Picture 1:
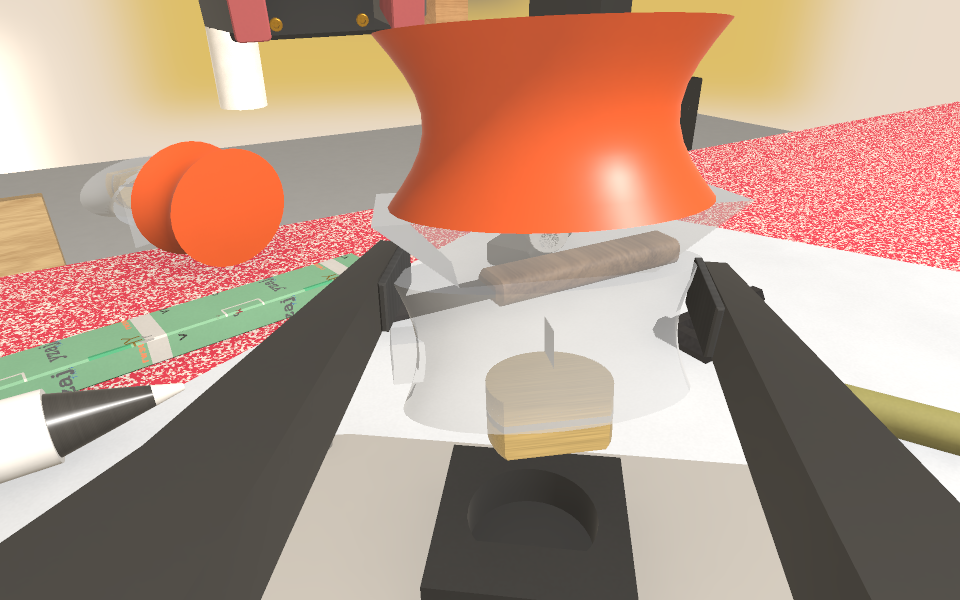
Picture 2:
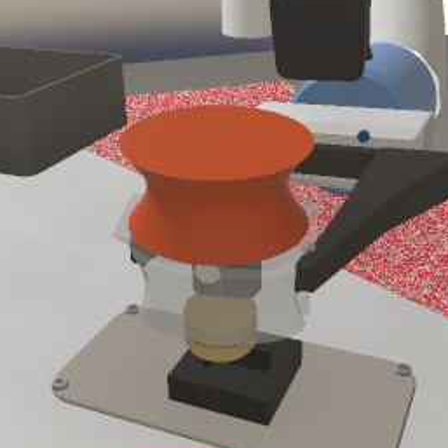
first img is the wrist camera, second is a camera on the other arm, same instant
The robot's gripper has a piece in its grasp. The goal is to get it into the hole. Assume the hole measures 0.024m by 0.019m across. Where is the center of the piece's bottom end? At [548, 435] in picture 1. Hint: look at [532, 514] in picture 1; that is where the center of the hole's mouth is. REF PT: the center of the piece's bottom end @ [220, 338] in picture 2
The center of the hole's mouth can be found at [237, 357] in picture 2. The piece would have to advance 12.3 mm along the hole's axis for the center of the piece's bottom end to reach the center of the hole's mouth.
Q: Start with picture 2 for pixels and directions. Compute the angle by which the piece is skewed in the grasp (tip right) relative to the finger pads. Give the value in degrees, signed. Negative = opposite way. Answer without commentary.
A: -4

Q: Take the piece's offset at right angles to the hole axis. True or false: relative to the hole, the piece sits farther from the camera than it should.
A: False

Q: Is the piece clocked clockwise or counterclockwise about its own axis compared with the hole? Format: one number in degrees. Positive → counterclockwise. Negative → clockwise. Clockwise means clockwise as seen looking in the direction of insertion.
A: +14

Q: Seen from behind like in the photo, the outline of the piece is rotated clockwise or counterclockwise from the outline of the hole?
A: counterclockwise

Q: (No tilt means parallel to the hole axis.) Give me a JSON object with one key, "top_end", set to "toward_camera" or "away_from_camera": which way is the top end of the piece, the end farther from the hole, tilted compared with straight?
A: {"top_end": "toward_camera"}

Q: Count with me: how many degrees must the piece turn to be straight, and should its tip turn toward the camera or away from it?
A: 7 degrees, toward the camera.

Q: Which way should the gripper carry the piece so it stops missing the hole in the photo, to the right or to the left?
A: It should carry it to the right.

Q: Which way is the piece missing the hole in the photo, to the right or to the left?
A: It's missing it to the left.

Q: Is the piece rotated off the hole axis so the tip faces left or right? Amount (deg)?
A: 0°

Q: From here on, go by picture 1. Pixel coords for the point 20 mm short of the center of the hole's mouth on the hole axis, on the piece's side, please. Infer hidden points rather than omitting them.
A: [536, 428]

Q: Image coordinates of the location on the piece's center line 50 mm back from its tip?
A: [549, 162]

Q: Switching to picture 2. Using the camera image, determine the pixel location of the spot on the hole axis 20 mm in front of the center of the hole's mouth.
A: [236, 307]

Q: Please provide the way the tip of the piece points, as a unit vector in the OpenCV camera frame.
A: [0.03, 0.82, 0.57]

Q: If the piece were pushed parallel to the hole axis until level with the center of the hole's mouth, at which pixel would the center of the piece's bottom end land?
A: [221, 369]

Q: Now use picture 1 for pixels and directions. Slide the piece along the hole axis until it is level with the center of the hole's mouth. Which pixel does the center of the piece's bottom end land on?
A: [545, 484]
